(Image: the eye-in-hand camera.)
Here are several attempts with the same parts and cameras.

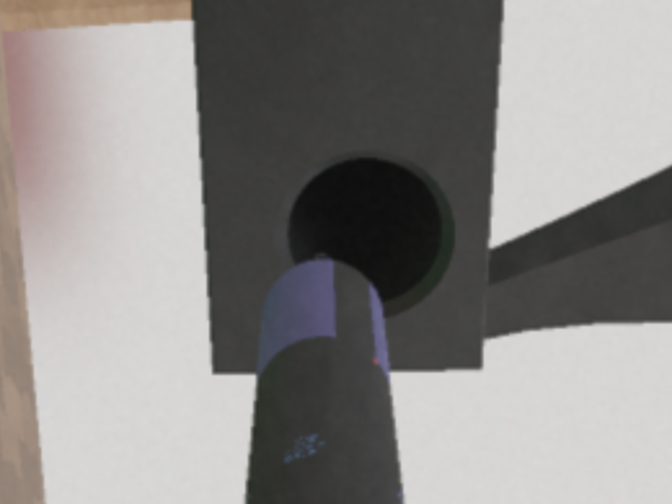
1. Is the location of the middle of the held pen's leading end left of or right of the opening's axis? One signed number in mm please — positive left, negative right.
4.5
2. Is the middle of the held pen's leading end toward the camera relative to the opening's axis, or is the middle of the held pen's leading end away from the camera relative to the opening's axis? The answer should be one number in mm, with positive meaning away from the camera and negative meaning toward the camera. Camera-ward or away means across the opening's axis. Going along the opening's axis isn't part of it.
-3.6
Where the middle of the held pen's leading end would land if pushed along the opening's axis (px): x=319, y=208
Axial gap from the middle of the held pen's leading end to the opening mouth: 10.9 mm

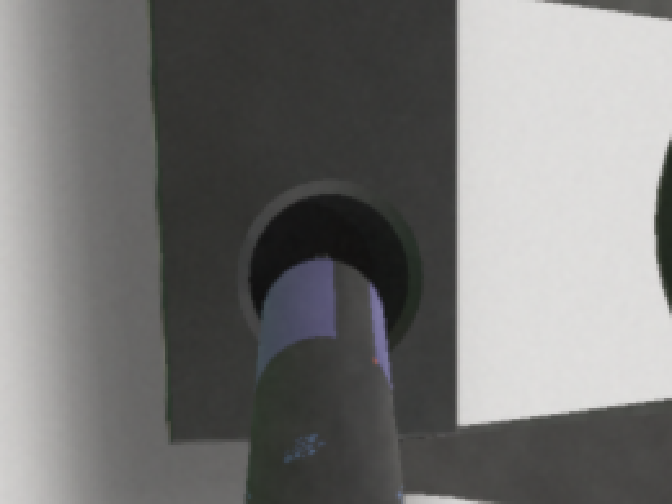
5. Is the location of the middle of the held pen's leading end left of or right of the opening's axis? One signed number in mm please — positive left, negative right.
1.1
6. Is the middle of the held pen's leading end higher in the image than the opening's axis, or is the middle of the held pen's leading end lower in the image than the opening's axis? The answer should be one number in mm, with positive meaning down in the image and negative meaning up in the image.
-2.0
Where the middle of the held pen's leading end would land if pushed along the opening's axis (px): x=319, y=258
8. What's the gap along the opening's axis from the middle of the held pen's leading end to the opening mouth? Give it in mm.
Can't tell exactly from nearly end-on: probably 0 to 5 mm. A side view would settle it.

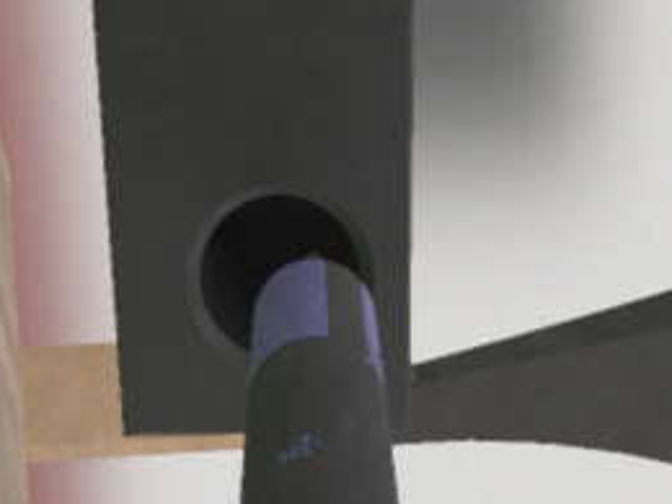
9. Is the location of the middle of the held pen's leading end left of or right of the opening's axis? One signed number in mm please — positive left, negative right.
-3.2
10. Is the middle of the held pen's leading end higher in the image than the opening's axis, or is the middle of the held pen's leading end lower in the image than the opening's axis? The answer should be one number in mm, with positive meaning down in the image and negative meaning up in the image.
-2.5
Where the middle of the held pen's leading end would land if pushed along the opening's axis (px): x=312, y=255
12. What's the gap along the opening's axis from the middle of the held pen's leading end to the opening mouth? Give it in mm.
Can't tell exactly from nearly end-on: probably 0 to 3 mm. A side view would settle it.
